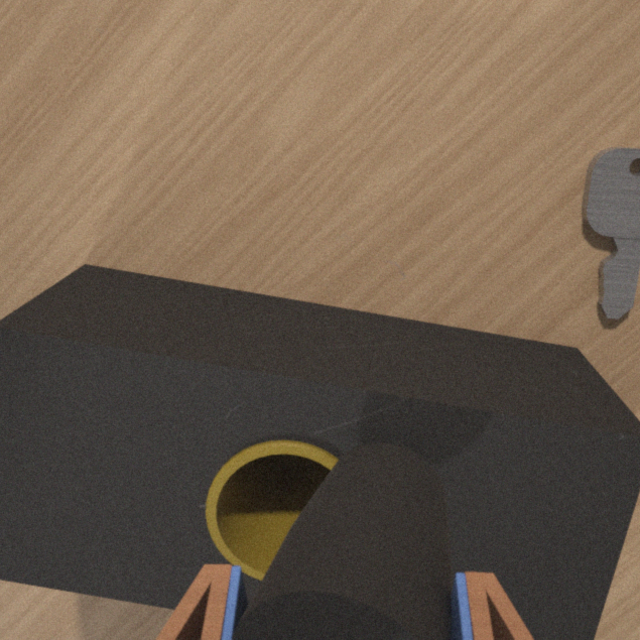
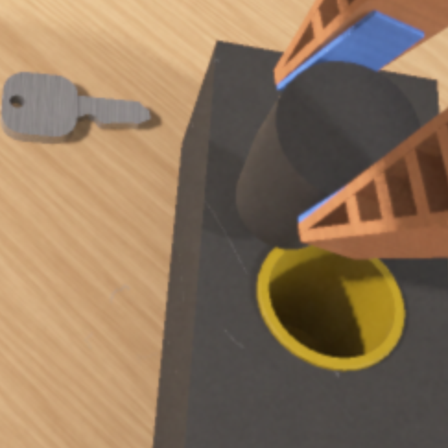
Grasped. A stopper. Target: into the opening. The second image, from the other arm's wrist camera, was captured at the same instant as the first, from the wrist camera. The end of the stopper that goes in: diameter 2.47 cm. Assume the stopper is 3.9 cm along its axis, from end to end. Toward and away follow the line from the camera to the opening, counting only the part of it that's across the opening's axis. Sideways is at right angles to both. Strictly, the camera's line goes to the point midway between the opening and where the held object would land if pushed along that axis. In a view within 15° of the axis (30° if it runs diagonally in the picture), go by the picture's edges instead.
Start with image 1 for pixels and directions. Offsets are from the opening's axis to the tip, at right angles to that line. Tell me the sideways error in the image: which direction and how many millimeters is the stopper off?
Right, 17 mm
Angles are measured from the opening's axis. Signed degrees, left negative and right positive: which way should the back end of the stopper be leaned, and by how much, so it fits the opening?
+12°
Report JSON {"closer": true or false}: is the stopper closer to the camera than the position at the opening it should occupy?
{"closer": true}
